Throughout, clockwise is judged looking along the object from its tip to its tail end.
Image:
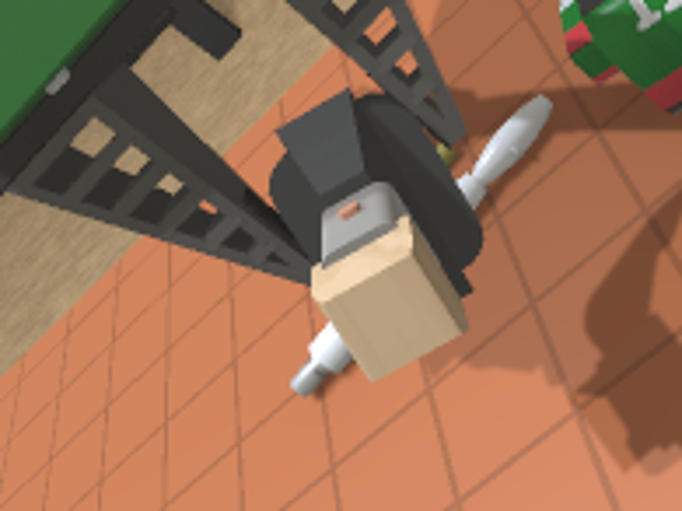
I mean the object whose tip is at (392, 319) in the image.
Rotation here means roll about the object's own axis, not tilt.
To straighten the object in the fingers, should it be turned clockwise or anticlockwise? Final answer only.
Anticlockwise
